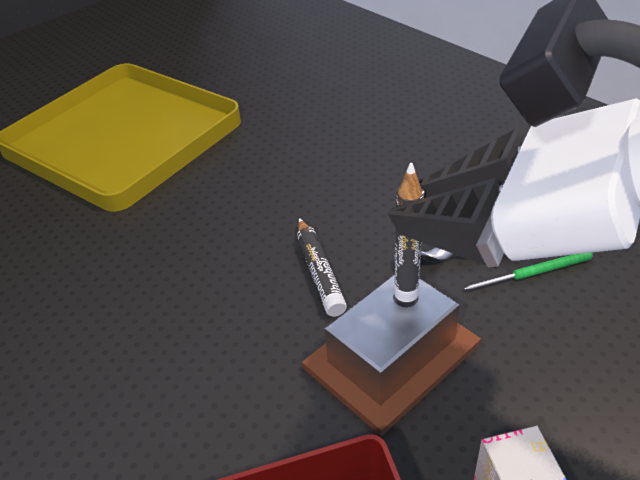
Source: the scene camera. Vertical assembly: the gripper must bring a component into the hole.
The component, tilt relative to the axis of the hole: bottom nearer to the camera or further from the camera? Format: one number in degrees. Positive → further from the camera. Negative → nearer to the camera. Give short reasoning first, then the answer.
If it were straight, the component would be seen about 42° from end-on
It's seen about 42° from end-on
Its top leans 42 - 42 = 0°
Answer: 0
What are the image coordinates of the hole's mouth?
(405, 297)
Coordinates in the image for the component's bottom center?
(406, 294)
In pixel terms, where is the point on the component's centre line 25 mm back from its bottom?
(407, 266)
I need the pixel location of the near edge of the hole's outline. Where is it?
(405, 307)
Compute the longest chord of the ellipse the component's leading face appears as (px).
21
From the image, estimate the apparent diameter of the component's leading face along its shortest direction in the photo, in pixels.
15
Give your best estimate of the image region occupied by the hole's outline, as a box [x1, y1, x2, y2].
[393, 288, 418, 307]
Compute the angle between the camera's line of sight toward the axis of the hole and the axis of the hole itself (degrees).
42
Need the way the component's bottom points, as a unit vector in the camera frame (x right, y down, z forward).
[0.06, 0.73, 0.68]
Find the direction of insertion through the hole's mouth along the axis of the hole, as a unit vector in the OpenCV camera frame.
[0.06, 0.73, 0.68]
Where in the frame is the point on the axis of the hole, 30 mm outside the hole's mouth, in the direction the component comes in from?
(407, 264)
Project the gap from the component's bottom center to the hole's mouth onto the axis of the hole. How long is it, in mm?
3.6 mm
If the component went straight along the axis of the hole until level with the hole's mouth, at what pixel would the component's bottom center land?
(406, 297)
